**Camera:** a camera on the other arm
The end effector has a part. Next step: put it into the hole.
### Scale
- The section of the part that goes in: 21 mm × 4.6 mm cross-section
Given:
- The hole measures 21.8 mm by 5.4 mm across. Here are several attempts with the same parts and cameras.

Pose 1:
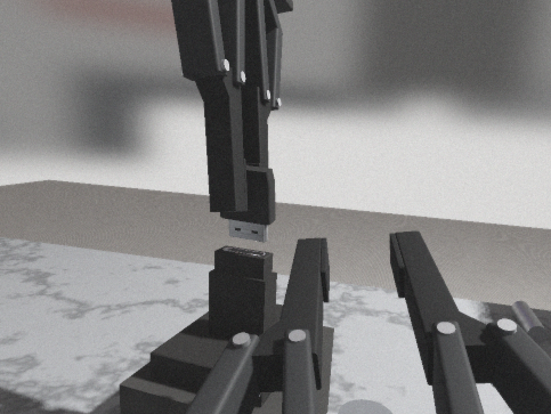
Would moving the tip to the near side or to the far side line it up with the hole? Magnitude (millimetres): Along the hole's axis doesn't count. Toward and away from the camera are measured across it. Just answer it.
Far side, 1 mm

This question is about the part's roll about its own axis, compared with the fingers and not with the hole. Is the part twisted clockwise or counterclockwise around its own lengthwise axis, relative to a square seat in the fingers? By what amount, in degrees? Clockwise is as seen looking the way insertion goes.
Counterclockwise, 1°

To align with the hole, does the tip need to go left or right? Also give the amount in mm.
Left, 2 mm

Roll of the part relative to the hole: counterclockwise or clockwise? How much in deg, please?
0°

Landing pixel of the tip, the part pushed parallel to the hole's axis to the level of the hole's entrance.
[248, 252]

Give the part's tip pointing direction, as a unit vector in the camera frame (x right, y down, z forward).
[-0.03, 0.91, 0.40]

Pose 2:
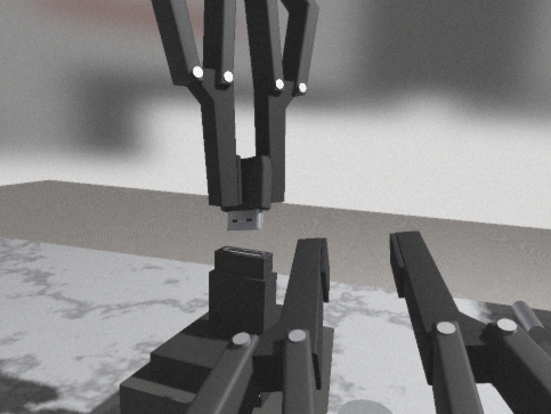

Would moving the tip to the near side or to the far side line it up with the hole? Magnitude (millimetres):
0 mm

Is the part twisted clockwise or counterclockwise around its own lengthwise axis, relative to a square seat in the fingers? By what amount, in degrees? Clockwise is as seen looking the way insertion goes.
Counterclockwise, 21°

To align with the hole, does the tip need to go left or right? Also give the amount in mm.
0 mm

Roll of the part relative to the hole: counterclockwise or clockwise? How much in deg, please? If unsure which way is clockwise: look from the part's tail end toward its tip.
Clockwise, 12°

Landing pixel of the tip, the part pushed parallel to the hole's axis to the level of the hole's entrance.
[243, 251]

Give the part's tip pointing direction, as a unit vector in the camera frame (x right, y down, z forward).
[-0.02, 0.99, -0.12]

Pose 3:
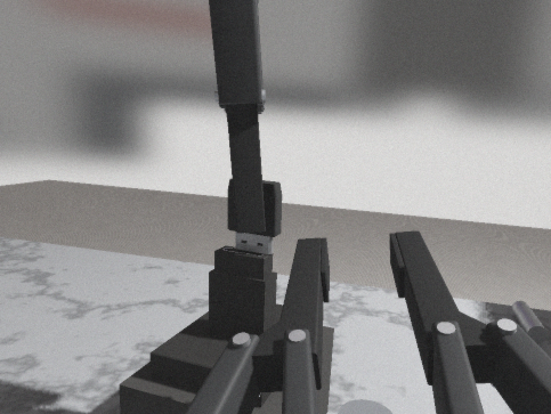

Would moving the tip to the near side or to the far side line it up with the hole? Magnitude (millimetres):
Near side, 1 mm

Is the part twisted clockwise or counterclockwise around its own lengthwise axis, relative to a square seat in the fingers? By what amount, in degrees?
Clockwise, 27°

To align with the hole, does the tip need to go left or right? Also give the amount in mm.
Left, 5 mm

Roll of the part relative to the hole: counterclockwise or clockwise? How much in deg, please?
Clockwise, 2°

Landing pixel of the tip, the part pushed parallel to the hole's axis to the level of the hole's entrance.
[254, 251]

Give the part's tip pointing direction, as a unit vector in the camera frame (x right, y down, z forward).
[-0.05, 0.96, 0.27]

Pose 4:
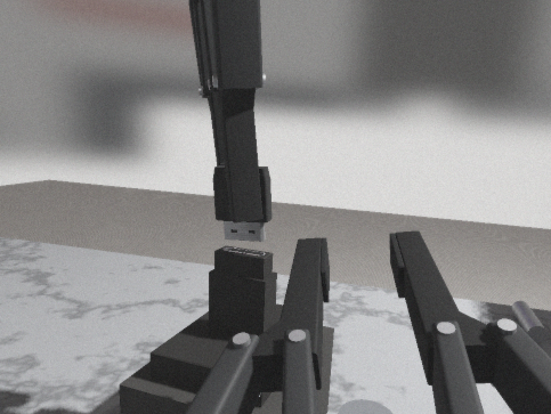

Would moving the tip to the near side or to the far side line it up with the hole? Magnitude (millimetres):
Far side, 2 mm

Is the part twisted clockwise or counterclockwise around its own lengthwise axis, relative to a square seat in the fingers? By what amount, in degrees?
Clockwise, 30°

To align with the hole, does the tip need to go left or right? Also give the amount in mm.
0 mm

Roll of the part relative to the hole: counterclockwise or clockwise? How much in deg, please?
Counterclockwise, 8°

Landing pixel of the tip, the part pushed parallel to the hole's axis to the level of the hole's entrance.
[244, 252]

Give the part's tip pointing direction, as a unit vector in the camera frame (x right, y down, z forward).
[0.00, 0.96, 0.29]

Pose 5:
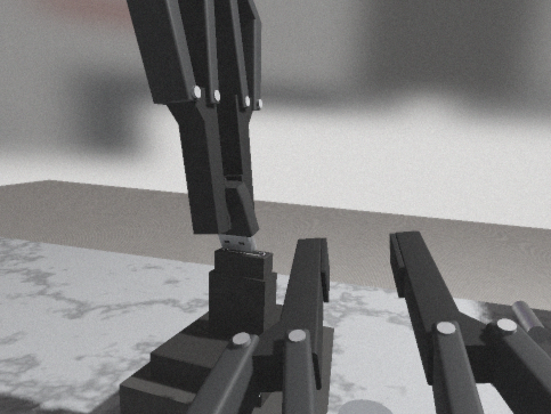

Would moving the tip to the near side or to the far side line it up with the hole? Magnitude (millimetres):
Near side, 1 mm

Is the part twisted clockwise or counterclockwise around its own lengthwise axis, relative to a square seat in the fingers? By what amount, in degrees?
Clockwise, 10°

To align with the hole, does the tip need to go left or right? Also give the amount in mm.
Right, 2 mm

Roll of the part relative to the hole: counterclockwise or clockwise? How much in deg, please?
Clockwise, 9°

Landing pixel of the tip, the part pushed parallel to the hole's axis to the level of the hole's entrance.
[239, 250]

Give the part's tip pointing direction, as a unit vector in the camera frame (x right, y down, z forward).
[0.18, 0.85, 0.50]

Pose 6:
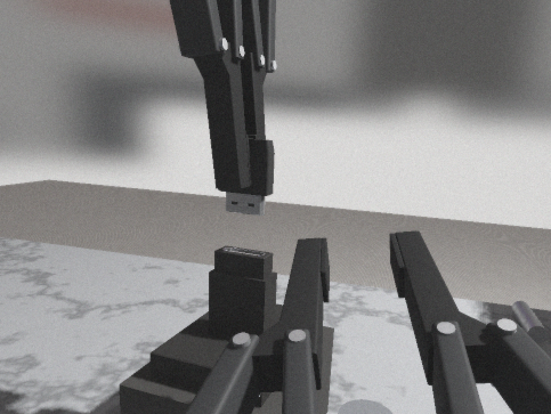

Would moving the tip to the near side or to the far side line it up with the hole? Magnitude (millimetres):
0 mm

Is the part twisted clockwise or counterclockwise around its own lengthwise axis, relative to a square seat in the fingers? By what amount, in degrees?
0°

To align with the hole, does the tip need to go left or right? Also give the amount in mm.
0 mm

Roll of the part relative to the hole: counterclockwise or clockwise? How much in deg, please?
0°

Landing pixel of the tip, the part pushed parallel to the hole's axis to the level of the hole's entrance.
[243, 251]

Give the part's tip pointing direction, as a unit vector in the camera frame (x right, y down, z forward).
[-0.06, 0.97, 0.23]

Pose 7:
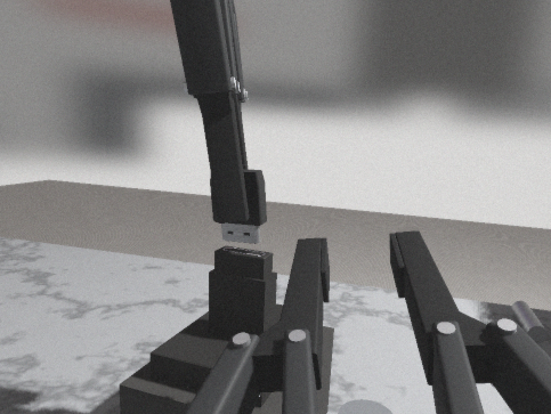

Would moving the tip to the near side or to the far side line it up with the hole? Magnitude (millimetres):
Near side, 2 mm

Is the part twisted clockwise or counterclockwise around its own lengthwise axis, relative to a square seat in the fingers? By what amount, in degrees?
Clockwise, 22°

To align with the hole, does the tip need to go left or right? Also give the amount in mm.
Right, 1 mm

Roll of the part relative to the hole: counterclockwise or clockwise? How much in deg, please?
Clockwise, 1°

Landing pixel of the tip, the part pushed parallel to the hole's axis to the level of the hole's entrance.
[241, 250]

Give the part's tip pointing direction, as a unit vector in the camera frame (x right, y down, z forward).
[0.02, 0.95, 0.30]

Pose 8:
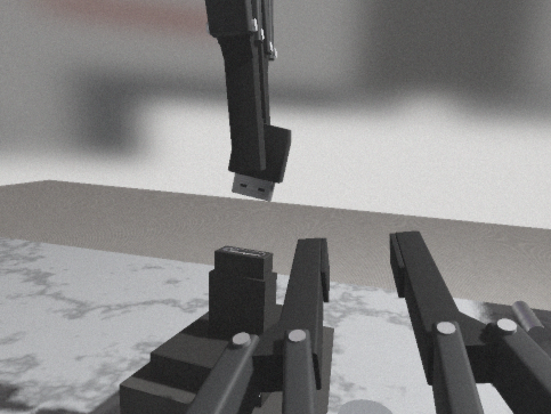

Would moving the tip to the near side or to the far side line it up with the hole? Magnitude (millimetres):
Near side, 4 mm

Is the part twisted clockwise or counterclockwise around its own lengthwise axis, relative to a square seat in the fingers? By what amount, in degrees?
0°

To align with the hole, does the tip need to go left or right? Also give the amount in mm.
Left, 3 mm

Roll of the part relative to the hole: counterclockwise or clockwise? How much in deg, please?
Counterclockwise, 14°

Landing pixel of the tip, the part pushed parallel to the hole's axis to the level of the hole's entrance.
[250, 249]

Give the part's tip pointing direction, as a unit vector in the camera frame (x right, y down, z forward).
[-0.23, 0.94, 0.24]
